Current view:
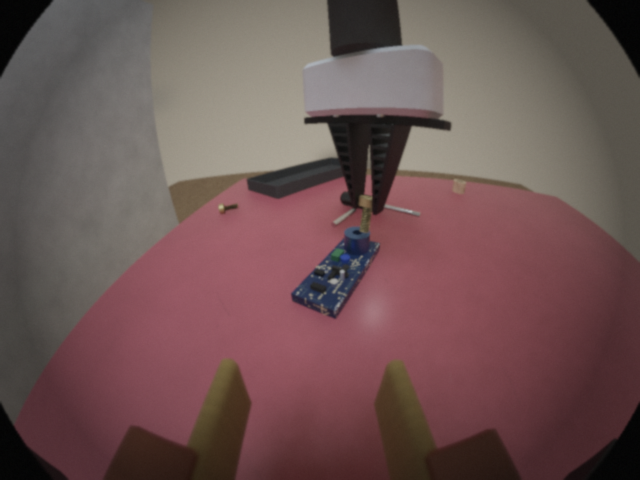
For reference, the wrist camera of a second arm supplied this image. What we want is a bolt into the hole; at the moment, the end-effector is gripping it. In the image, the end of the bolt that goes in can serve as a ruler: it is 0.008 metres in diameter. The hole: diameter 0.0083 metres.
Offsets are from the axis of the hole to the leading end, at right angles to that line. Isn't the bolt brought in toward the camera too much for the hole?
Yes
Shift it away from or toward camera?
Away
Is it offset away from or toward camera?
Toward
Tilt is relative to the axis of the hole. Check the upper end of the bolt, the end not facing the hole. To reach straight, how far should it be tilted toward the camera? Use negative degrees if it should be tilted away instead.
12.7°
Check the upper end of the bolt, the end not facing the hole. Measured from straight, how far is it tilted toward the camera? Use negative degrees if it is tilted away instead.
-12.7°
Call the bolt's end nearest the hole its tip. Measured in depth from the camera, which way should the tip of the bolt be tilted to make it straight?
Away from the camera
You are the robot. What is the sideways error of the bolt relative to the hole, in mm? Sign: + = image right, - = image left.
+5.5 mm
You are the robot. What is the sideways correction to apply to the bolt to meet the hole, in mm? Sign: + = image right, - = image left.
-5.5 mm
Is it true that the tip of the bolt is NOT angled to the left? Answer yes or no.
no
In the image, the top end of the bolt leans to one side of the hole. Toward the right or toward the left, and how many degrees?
Toward the right, 6.2°
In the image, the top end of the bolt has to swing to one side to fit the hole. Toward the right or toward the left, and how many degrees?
Toward the left, 6.2°
